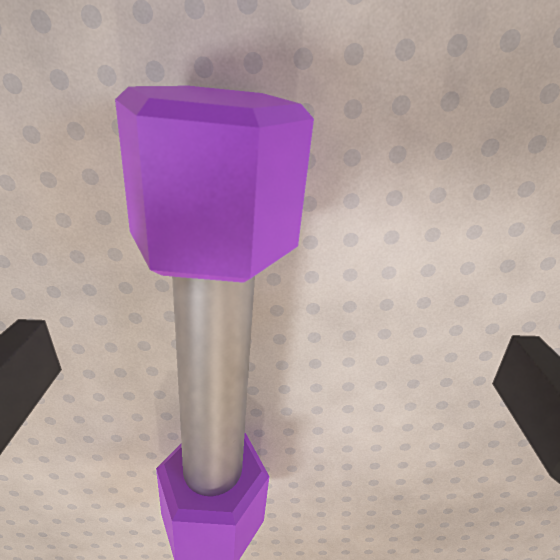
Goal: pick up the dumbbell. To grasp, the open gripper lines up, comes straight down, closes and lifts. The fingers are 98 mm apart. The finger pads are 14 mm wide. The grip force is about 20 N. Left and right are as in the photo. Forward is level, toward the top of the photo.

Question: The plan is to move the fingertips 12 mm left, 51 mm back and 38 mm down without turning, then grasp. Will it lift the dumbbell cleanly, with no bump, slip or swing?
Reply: Yes

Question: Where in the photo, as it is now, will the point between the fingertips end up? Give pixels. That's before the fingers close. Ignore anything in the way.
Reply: [247, 391]
